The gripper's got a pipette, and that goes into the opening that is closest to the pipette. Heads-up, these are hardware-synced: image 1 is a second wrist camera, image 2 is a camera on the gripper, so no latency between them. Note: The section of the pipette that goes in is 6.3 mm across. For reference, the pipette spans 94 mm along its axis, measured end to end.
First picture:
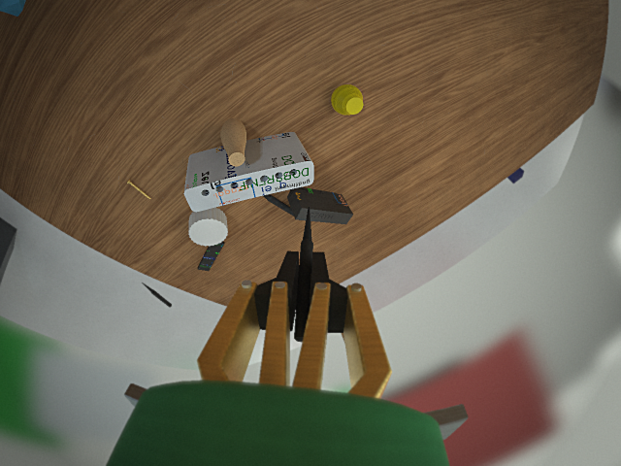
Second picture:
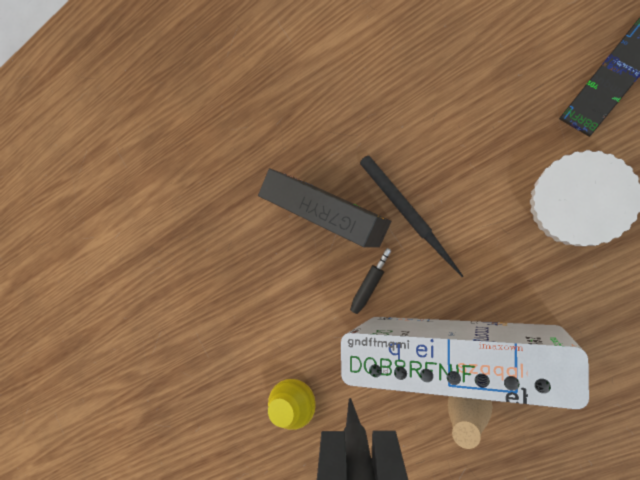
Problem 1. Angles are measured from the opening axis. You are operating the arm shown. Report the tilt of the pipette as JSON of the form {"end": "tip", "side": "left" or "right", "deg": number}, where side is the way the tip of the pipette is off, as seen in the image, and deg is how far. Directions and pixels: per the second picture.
{"end": "tip", "side": "left", "deg": 20}
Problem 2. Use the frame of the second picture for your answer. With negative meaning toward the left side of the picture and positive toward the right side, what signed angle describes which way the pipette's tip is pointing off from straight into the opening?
-20°
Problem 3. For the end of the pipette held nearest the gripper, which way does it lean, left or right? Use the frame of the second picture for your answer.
right
